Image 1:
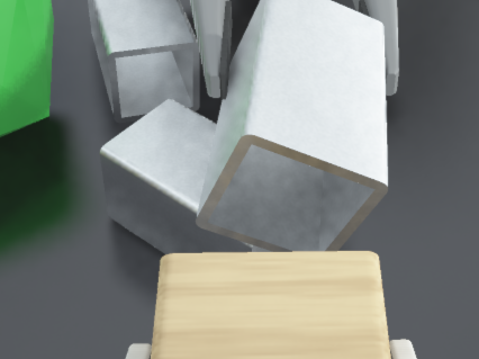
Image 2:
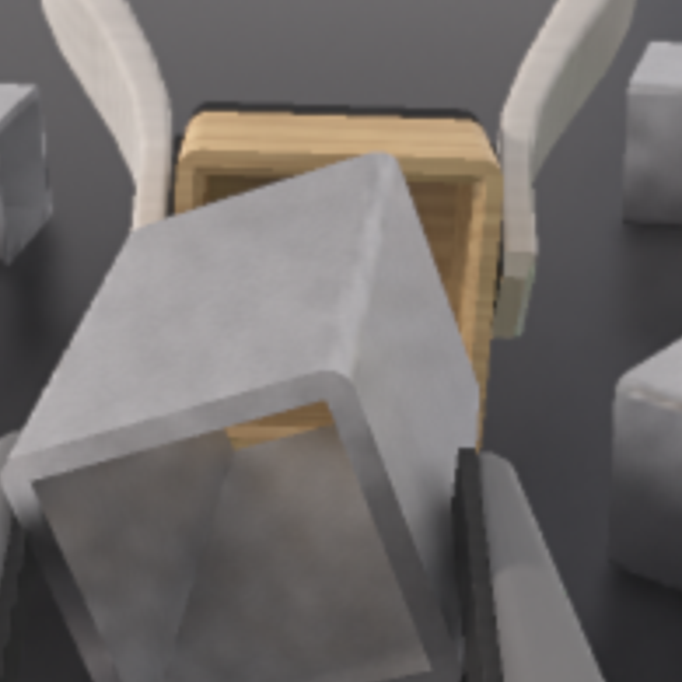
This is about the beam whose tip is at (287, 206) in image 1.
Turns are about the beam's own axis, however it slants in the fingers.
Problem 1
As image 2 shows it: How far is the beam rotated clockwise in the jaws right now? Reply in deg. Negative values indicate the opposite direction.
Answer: -23

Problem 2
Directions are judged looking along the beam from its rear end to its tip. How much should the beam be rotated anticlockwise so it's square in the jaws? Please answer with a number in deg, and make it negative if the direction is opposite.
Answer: -23

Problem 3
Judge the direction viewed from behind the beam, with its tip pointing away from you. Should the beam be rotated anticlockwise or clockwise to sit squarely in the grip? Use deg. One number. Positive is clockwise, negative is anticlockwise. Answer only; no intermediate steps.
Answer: +23
